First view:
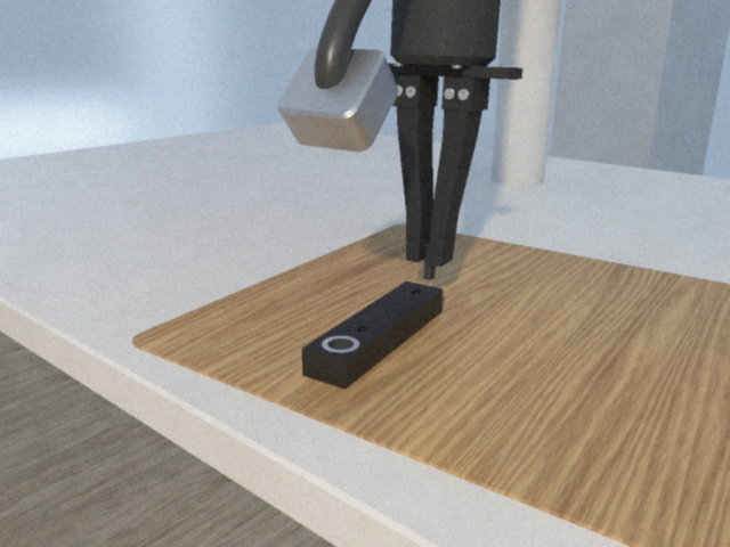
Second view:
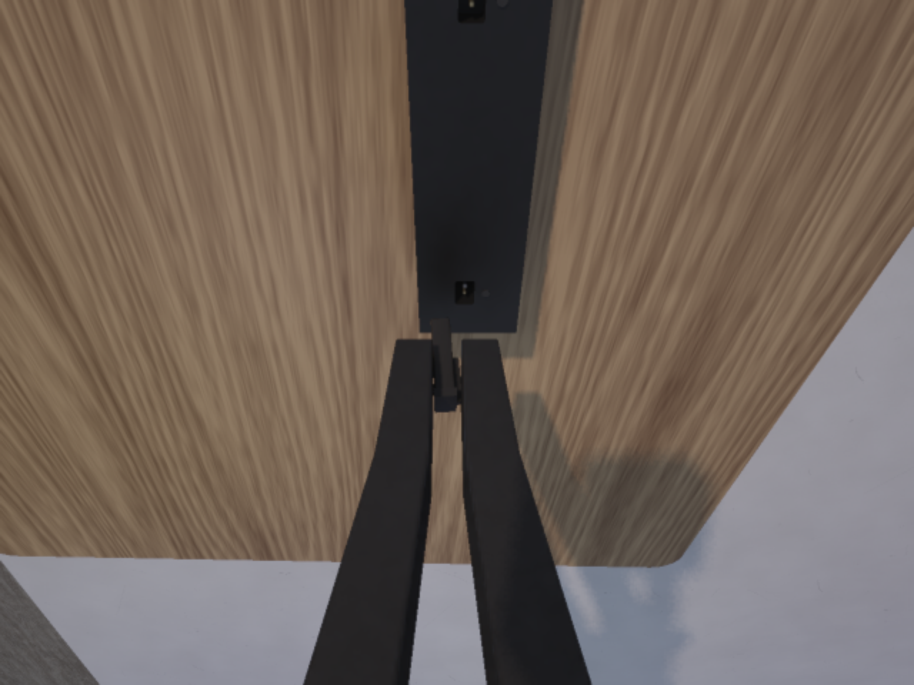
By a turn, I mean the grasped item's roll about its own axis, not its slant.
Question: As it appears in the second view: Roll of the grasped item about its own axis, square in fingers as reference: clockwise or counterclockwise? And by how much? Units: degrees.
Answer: clockwise, 1°
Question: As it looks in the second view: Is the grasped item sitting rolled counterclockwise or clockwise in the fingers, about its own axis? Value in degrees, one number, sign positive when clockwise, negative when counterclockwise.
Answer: 1
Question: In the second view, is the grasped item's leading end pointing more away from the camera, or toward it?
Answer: away
